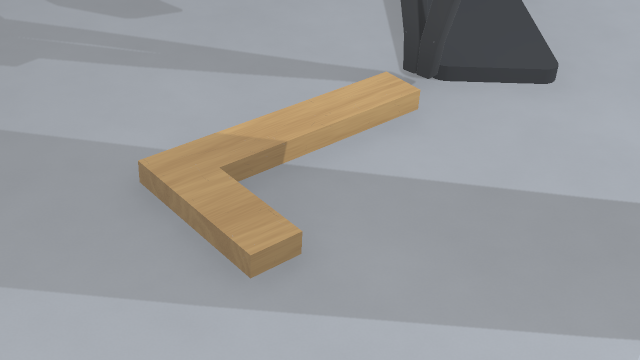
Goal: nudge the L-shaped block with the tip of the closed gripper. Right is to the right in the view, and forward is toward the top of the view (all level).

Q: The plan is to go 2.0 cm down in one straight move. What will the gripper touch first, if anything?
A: The table
